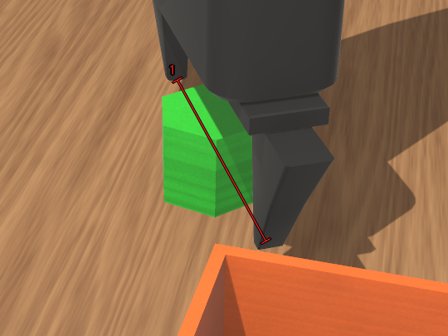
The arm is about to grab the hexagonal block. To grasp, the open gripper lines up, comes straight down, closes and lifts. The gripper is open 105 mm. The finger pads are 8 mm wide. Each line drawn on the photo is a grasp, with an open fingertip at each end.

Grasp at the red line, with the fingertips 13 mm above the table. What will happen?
It's held firmly, and lifts cleanly.
